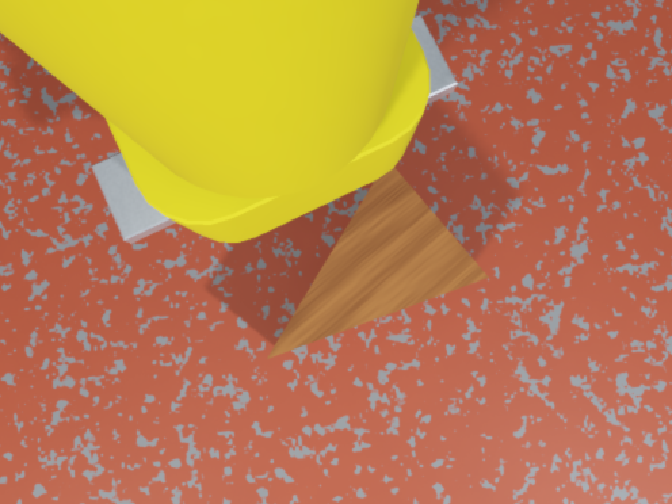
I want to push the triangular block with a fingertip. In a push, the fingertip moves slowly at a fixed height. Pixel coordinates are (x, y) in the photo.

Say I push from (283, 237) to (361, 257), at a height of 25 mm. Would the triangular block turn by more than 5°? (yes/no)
no
